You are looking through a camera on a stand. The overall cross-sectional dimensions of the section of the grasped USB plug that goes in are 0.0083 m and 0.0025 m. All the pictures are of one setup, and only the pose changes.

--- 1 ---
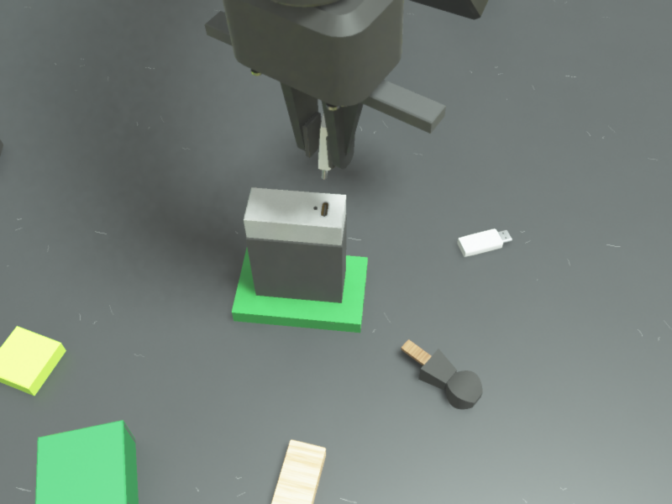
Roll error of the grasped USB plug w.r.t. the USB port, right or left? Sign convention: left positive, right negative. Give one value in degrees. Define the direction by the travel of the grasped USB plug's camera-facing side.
0
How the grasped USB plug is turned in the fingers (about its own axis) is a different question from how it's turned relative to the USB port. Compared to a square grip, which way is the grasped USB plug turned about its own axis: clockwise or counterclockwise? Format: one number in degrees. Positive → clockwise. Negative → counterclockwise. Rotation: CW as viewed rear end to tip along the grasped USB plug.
-28
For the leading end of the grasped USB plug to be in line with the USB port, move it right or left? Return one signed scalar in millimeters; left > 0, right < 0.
0.5
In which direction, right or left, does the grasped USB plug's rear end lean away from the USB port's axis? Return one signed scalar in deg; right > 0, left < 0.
4
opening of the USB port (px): (324, 209)
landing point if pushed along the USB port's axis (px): (325, 206)

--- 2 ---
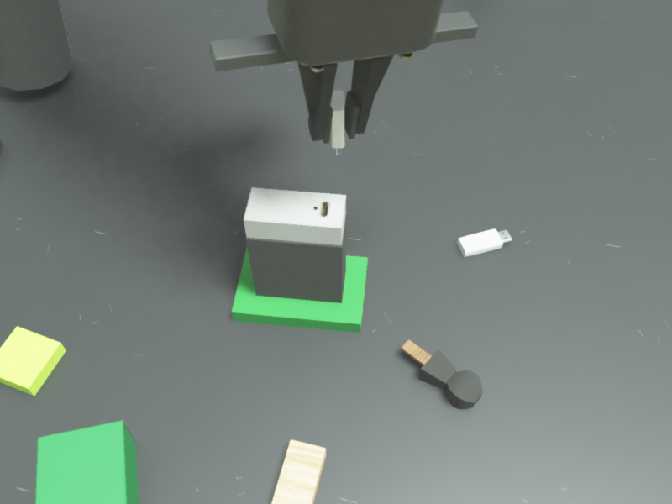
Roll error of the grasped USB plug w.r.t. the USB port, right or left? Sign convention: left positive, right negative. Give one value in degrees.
-6
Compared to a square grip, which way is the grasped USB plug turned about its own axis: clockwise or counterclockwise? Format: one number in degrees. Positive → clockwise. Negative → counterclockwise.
18
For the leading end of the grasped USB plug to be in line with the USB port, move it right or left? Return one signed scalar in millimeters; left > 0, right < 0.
6.6
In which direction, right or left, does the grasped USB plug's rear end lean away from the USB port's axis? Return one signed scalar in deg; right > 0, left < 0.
-1
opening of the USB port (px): (324, 209)
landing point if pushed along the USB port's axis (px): (338, 192)

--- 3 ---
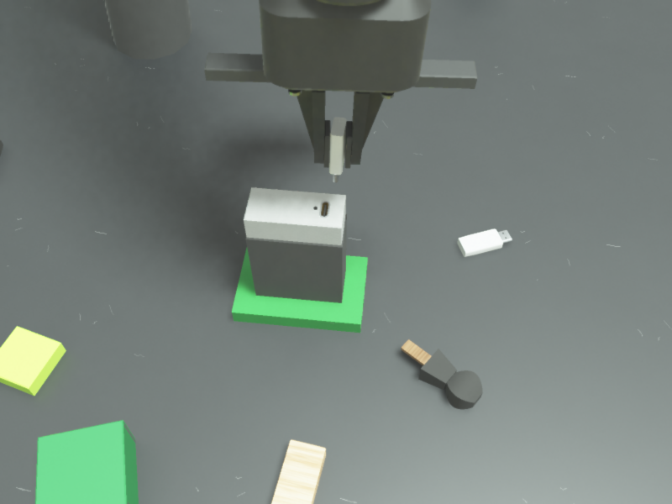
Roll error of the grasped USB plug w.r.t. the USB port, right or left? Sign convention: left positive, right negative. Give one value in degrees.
2
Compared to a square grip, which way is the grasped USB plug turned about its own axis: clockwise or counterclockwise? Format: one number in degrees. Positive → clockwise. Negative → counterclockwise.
7
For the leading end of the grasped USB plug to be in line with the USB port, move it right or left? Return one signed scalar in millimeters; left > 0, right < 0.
5.6
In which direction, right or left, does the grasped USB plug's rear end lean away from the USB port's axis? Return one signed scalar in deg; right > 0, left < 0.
2
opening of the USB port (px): (324, 209)
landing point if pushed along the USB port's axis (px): (336, 203)

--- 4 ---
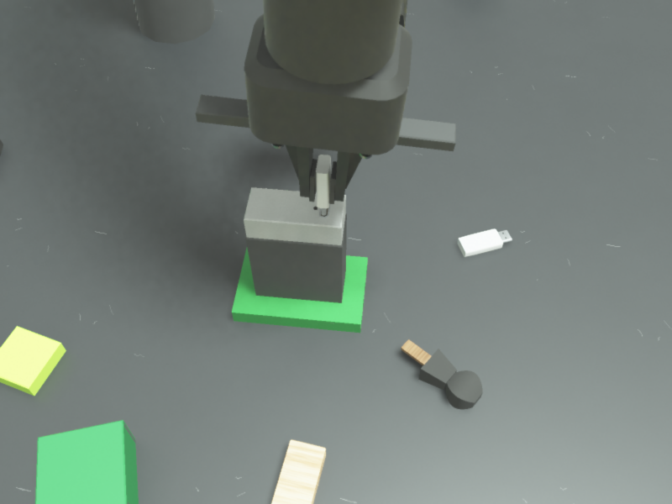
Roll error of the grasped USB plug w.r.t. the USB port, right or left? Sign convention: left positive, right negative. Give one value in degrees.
0
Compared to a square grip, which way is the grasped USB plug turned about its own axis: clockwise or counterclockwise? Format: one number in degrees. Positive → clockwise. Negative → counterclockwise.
0
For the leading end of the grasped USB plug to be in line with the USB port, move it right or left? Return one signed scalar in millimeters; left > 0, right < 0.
-0.1
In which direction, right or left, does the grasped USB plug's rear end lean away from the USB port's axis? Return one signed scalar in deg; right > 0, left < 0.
0
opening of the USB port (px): (324, 209)
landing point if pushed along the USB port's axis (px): (324, 209)

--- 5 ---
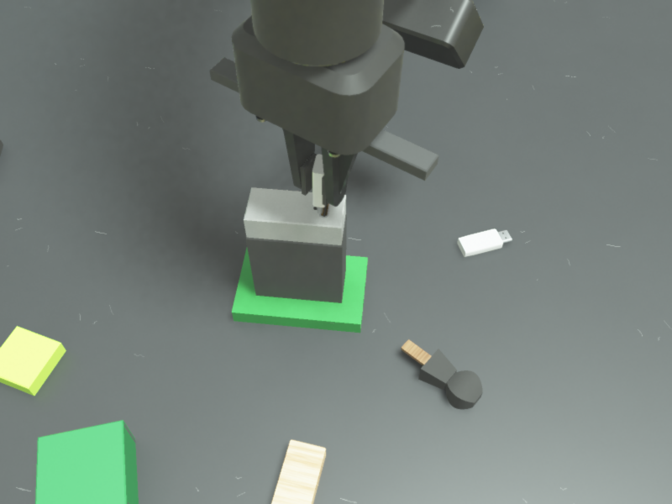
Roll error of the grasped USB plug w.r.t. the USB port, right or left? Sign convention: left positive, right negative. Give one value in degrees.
3
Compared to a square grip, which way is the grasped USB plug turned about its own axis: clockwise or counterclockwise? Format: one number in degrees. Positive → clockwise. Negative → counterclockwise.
-23
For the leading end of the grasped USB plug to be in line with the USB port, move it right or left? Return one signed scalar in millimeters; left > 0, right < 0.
-1.8
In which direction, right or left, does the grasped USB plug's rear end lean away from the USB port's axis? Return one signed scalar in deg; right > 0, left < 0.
1
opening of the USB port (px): (324, 209)
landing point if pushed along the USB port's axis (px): (321, 207)

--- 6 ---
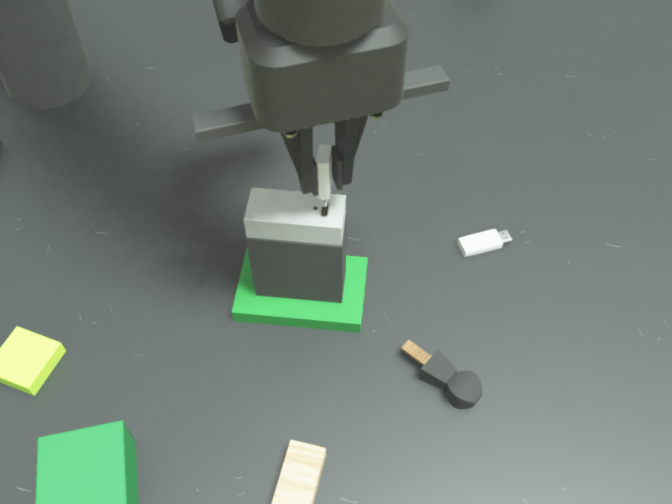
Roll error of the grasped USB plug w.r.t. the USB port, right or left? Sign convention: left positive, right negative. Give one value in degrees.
0
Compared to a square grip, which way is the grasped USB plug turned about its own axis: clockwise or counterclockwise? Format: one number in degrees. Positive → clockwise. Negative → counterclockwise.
23
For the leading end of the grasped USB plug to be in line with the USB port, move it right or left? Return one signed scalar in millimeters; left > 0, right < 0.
0.3
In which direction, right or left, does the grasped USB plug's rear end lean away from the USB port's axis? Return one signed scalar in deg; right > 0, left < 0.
0
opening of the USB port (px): (324, 209)
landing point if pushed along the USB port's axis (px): (325, 209)

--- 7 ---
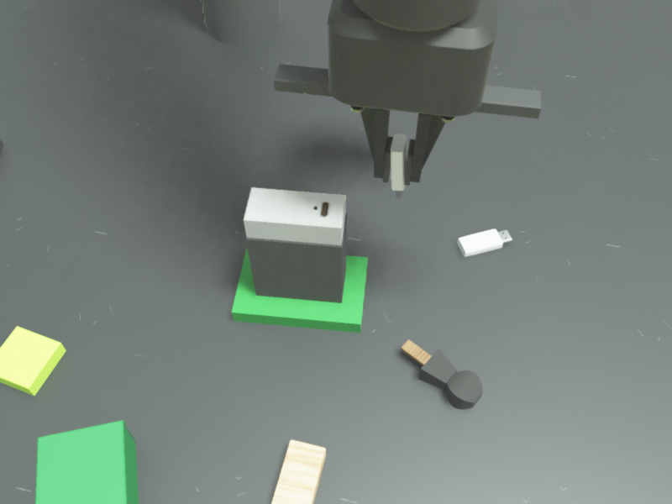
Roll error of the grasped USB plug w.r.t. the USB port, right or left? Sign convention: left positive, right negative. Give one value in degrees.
5
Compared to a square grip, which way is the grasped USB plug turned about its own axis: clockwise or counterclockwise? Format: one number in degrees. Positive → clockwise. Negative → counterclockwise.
2
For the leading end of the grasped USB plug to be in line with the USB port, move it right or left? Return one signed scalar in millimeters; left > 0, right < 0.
34.5
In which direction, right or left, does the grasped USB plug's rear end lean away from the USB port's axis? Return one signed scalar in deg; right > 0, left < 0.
-5
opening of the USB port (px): (324, 209)
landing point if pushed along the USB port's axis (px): (397, 208)

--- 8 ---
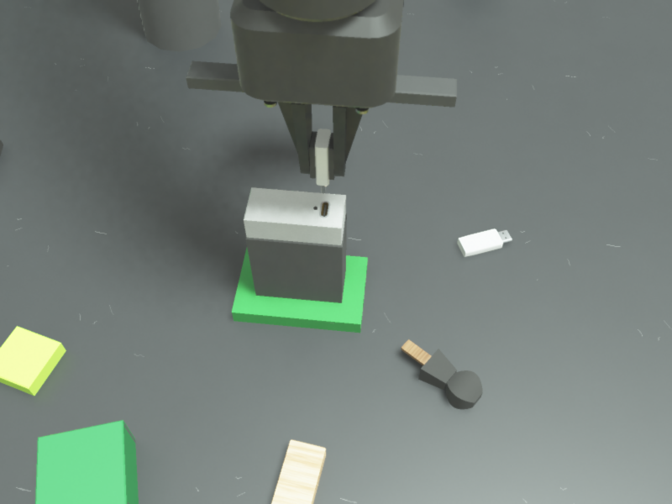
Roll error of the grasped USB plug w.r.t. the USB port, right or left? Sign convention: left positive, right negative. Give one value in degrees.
0
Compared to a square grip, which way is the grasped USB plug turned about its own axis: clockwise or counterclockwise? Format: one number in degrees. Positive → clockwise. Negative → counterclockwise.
0
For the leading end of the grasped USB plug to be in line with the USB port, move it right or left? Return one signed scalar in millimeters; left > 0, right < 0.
0.0
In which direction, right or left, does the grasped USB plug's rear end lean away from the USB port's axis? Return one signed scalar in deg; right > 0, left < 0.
0
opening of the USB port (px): (324, 209)
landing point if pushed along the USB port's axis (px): (324, 209)
